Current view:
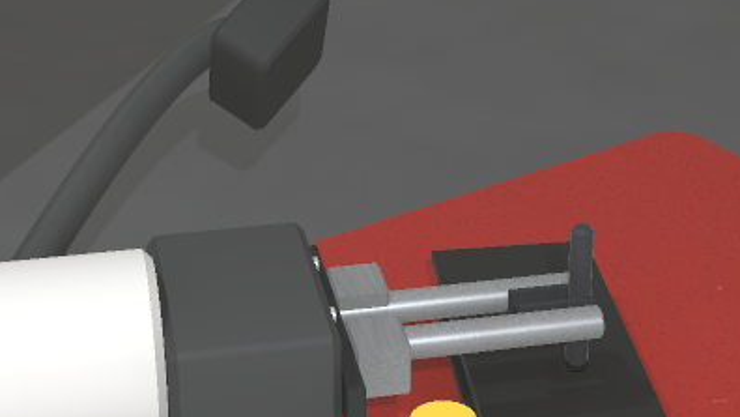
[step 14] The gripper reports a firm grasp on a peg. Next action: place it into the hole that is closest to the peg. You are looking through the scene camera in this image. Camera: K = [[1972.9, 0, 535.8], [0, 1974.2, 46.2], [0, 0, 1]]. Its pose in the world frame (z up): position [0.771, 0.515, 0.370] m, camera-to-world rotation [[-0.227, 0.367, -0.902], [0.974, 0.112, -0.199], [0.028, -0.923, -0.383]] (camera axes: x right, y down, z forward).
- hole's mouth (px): (576, 365)

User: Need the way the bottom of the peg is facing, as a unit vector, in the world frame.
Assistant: [-0.01, 0.00, -1.00]
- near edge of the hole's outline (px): (576, 371)
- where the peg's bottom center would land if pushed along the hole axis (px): (576, 365)

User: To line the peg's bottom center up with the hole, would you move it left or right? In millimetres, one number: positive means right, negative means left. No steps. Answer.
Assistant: 0.1

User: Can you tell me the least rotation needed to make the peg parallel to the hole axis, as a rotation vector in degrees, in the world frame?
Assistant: [0, 0, 0]
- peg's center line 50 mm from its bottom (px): (582, 233)
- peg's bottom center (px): (576, 361)
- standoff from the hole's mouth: 1.5 mm
